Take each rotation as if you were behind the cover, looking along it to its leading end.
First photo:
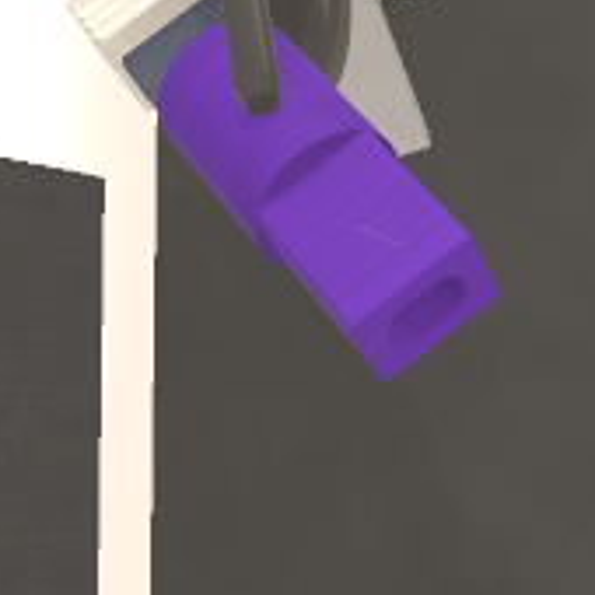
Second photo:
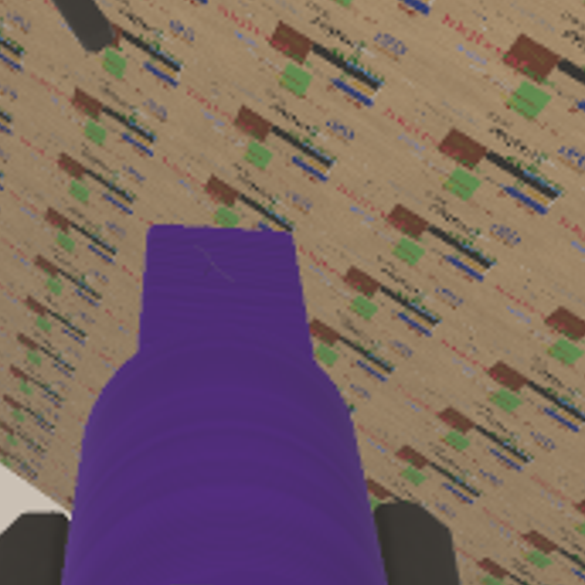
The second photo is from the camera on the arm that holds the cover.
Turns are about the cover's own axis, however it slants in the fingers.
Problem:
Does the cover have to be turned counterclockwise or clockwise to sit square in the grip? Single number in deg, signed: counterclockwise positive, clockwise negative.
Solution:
+4.6
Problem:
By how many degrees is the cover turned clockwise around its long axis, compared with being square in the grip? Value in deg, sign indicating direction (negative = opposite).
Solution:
+4.6
